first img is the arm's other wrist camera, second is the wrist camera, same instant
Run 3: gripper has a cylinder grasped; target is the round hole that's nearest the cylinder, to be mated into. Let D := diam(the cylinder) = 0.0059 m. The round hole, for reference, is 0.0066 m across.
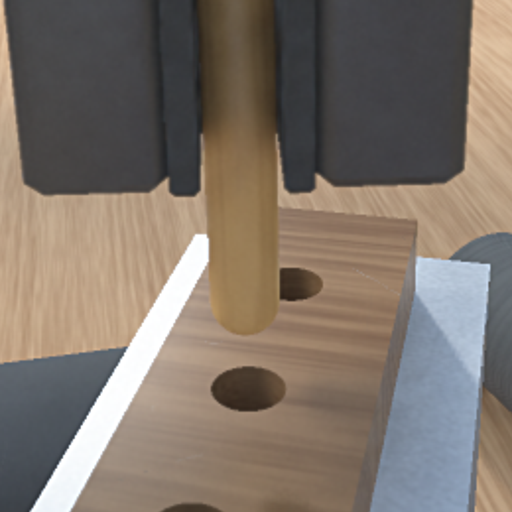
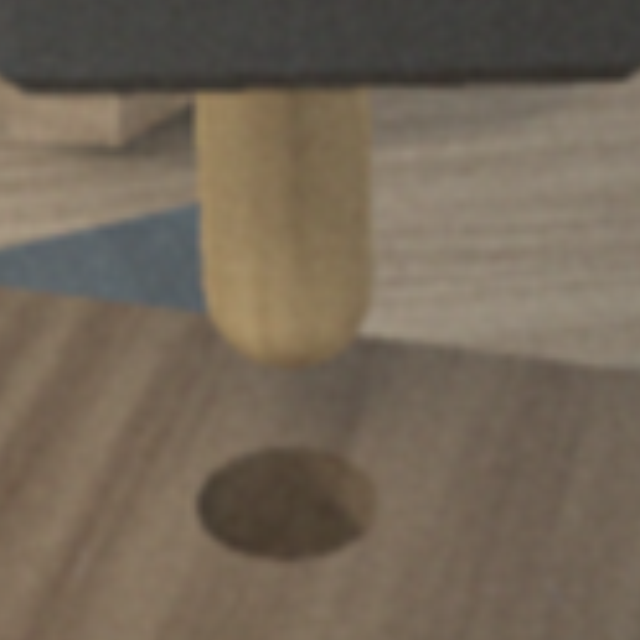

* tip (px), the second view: [291, 353]

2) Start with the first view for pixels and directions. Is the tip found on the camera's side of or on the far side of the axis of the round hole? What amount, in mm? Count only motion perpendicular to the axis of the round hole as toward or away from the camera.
0 mm
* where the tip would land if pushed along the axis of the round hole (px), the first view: [247, 390]
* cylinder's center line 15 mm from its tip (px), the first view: [240, 169]
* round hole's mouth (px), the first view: [248, 388]

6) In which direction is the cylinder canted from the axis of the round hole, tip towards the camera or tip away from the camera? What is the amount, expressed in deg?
0°
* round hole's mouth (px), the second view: [287, 502]
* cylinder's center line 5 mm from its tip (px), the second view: [287, 228]
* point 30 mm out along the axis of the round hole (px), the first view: [239, 65]
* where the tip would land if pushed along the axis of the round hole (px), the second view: [297, 503]

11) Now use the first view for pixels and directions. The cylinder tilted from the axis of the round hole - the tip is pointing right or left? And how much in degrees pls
0°

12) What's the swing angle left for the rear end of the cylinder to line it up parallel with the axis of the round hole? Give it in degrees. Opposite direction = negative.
0
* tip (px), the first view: [245, 329]
